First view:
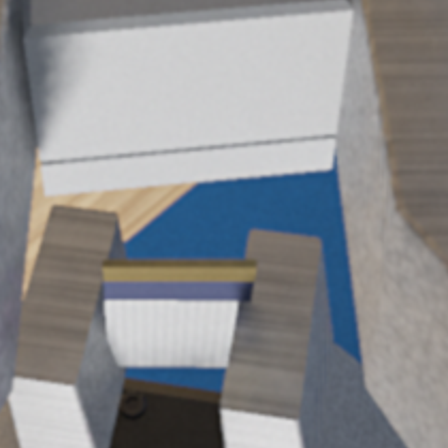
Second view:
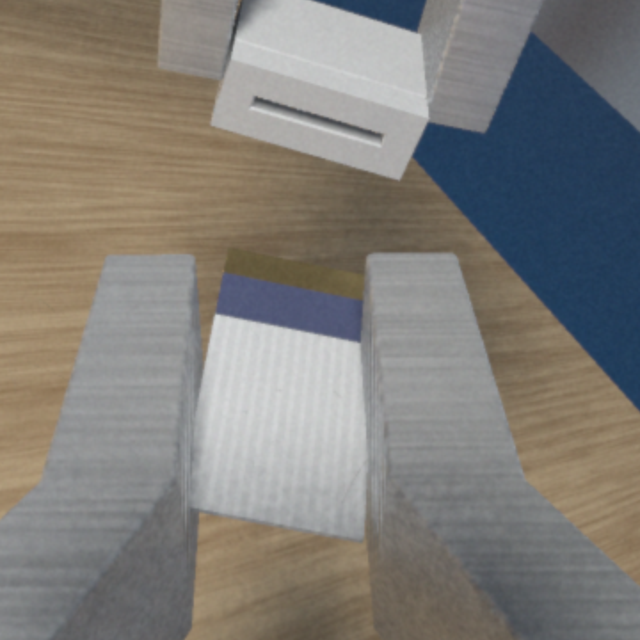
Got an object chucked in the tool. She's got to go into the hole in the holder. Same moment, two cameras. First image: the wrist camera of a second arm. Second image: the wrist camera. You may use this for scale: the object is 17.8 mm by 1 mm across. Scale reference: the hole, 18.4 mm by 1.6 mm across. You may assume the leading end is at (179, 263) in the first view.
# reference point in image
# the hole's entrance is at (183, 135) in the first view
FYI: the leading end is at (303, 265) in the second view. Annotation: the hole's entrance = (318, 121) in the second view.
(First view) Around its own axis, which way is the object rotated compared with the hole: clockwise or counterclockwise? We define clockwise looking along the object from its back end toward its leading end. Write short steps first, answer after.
Across its leading end, its midline runs from (102, 263) to (256, 263)
Matched to the hole, that would run from (103, 270) to (255, 256)
So it's rolled about 6° counterclockwise
=> Counterclockwise

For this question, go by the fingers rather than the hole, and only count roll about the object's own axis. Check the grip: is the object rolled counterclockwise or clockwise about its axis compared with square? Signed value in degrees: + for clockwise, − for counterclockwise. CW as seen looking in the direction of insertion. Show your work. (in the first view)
Across its leading end, its midline runs from (102, 263) to (256, 263)
Square in the fingers, that would run from (104, 249) to (255, 277)
So it's rolled about 10° clockwise
=> 10

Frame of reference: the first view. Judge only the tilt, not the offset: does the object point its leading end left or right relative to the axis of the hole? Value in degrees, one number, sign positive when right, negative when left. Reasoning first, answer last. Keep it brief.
Leading end at (179, 263)
30 mm back along its center line: (175, 355)
If it were straight, that would be at (180, 379)
The difference has a component of 4.9 px left
At about 7.49 px/mm, that's 4.9 / 7.49 = 0.7 mm
Its back end leans asin(0.7 / 30) = 1° that way, so its leading end points right
=> 1

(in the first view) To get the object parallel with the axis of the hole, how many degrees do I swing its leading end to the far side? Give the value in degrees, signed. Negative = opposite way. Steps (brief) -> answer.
Leading end at (179, 263)
30 mm back along its center line: (175, 355)
If it were straight, that would be at (180, 379)
The difference has a component of 23.9 px to the far side
At about 7.15 px/mm, that's 23.9 / 7.15 = 3.3 mm
Its back end leans asin(3.3 / 30) = 6° that way, so its leading end points to the near side
=> 6

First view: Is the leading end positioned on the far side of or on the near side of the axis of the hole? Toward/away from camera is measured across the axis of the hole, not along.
Far side

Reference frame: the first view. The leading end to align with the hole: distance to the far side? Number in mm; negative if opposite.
-1.9

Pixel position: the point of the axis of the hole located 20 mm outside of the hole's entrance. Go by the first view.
(183, 242)

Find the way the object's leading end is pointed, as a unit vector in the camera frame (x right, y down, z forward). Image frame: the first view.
[0.02, -0.62, -0.79]

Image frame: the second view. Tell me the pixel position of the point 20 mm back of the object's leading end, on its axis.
(285, 406)

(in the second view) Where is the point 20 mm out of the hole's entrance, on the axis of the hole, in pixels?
(312, 212)

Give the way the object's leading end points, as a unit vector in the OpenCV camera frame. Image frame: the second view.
[0.11, -0.71, 0.70]

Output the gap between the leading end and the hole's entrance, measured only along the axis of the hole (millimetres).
27.9

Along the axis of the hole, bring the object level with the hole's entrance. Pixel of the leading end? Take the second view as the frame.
(313, 132)

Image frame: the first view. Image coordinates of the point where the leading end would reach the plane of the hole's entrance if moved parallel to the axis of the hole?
(179, 120)

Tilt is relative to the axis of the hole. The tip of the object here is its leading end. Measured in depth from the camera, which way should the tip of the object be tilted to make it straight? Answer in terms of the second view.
Away from the camera

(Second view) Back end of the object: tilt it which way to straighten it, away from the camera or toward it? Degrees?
Toward the camera, 6°
